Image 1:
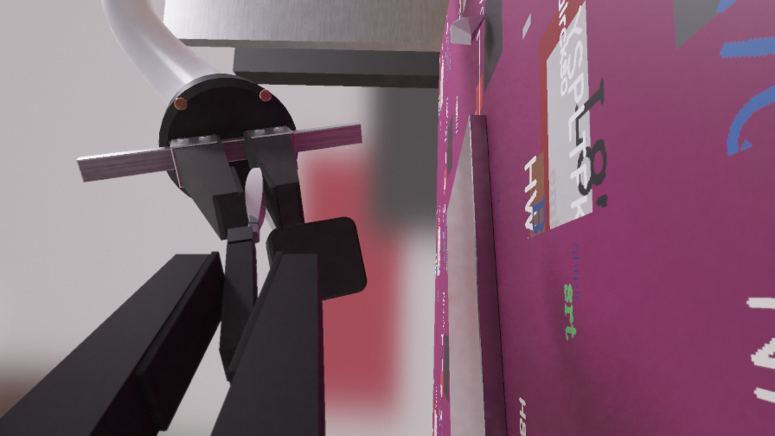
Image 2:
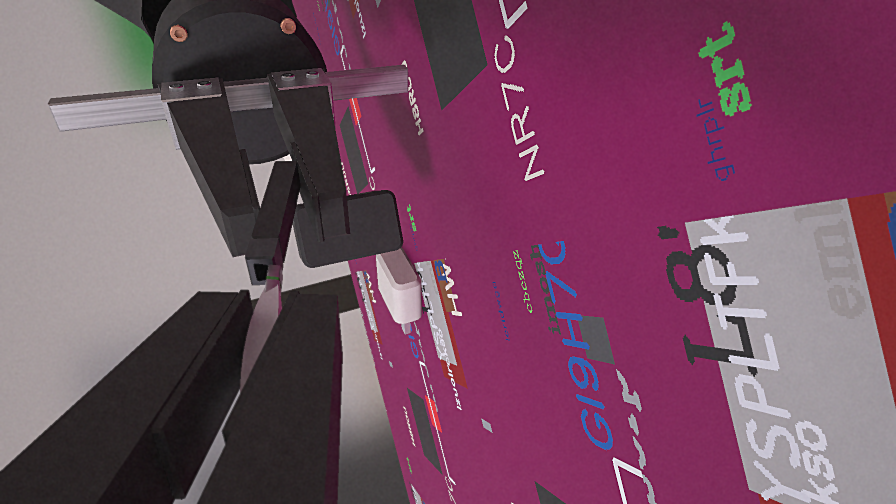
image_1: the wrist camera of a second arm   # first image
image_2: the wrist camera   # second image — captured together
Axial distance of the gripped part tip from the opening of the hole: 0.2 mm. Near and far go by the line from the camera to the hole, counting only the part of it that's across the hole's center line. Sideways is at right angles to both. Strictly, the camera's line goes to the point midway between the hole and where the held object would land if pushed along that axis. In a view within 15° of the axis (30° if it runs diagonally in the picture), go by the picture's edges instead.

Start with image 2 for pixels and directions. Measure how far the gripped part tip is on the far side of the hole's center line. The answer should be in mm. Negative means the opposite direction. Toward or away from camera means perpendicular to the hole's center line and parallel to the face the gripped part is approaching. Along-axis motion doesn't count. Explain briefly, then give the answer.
Image 2: leading end at (276, 271), hole at (262, 272)
Image 1: leading end at (254, 237), hole at (242, 239)
Let g be the gap along the axis, d the offset away from image 2's camera, and s the offset to the right in image 2
s ≈ 2.5 mm
In image 2 it looks -0.7 mm out along the axis: 0.64 g + 0.77 d - 0.01 s = -0.7
In image 1 it looks 2.7 mm across the axis (right is positive): -0.49 d + 0.87 s = 2.7
Solving: g = 0.2 mm, d = -1.1 mm
Final answer: -1.1
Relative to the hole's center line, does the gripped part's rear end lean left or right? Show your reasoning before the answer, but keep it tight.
Leading end at (276, 271)
10 mm back along its center line: (270, 307)
If it were straight, that would be at (268, 306)
The difference has a component of 2.9 px right
At about 5.84 px/mm, that's 2.9 / 5.84 = 0.5 mm
Its rear end leans asin(0.5 / 10) = 3° that way, so its leading end points left
Final answer: right
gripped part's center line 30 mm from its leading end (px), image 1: (256, 182)
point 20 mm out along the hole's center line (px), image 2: (242, 348)
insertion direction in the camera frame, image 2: [-0.11, -0.59, 0.80]
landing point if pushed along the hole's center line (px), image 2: (276, 270)
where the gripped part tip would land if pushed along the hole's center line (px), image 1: (254, 238)
